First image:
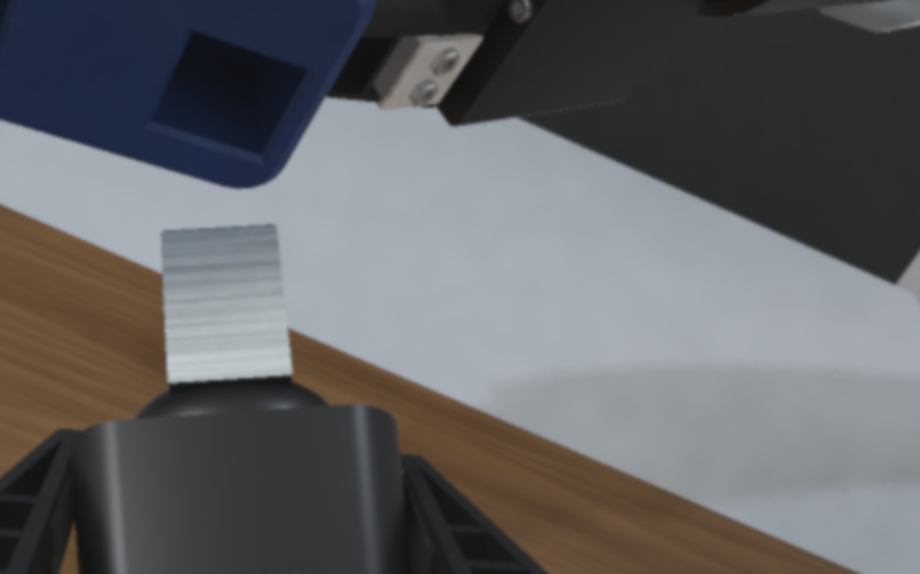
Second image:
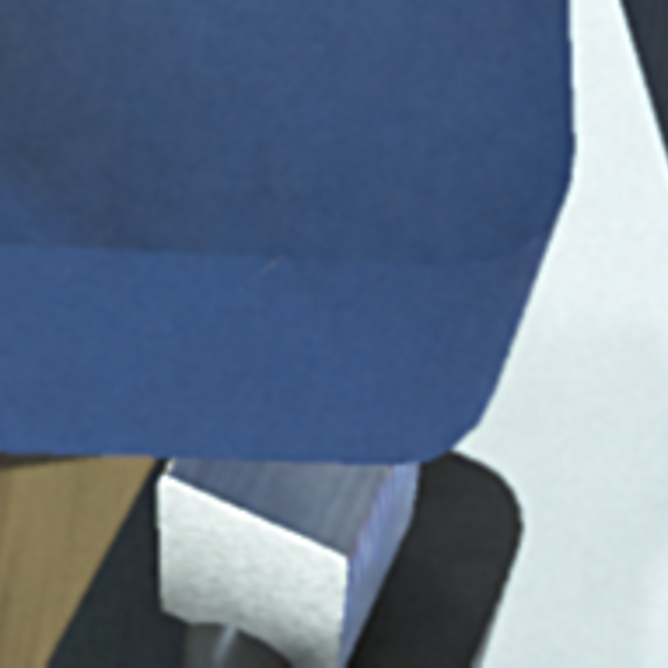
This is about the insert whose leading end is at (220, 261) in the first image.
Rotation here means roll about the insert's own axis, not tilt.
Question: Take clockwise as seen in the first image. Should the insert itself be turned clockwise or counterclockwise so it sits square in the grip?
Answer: Clockwise
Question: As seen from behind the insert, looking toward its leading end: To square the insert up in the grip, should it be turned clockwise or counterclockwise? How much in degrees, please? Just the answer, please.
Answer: 5.3° clockwise
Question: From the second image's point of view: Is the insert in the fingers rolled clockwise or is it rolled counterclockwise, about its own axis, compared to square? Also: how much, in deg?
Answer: 5.3° clockwise
